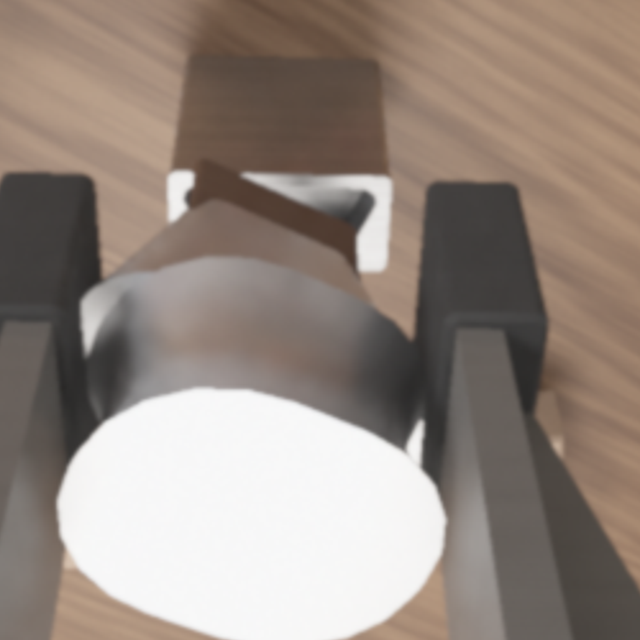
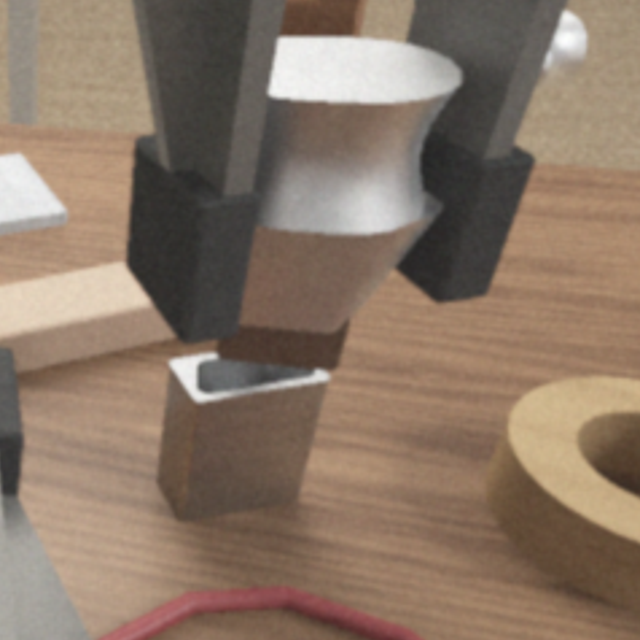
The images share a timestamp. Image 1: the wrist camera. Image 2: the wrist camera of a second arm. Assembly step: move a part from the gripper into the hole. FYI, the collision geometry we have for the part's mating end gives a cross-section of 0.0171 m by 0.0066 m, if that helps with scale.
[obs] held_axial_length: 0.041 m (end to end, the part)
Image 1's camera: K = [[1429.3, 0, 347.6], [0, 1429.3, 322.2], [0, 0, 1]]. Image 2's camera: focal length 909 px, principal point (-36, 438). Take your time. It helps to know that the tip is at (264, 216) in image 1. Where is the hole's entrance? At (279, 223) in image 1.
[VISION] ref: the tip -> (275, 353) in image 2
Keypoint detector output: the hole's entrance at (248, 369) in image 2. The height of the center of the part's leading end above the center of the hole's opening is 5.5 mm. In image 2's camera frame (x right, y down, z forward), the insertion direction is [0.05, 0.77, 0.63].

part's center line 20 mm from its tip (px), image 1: (259, 347)
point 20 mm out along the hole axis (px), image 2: (269, 252)
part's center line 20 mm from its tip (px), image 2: (301, 229)
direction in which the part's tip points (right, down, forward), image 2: [0.05, 0.77, 0.63]
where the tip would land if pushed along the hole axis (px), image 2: (269, 384)
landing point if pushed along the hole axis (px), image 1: (265, 186)

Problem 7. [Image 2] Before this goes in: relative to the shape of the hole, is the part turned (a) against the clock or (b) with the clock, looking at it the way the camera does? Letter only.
b

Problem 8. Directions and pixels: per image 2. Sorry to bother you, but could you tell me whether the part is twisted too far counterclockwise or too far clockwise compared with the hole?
Clockwise

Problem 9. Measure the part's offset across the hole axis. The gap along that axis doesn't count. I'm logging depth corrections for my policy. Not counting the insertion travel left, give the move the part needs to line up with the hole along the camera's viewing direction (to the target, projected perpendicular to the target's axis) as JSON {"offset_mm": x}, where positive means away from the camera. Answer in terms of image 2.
{"offset_mm": 3}

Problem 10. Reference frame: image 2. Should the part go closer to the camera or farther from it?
Farther

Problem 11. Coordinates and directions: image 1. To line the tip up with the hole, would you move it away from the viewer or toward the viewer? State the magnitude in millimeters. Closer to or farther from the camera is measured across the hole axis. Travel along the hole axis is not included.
4 mm away
